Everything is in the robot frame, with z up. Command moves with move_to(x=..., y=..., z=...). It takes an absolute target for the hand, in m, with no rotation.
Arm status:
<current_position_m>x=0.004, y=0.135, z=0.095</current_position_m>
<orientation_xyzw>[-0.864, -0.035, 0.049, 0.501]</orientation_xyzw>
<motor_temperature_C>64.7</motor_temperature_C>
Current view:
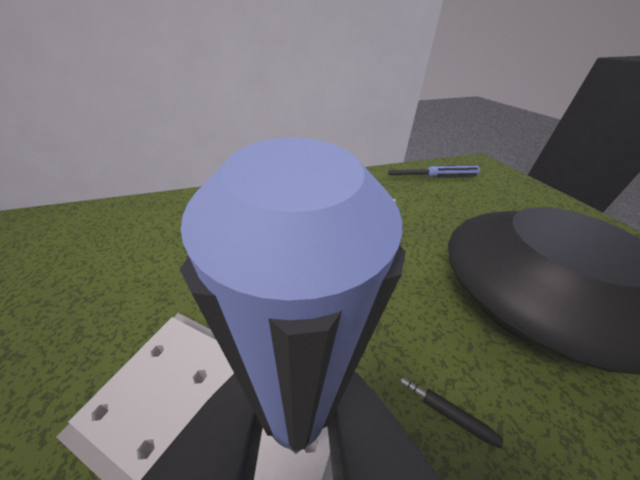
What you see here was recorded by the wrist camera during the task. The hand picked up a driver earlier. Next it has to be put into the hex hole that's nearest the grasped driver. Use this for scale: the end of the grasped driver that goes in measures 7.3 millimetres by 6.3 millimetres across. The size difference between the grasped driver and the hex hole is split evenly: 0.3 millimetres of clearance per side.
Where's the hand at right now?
x=0.004, y=0.135, z=0.095
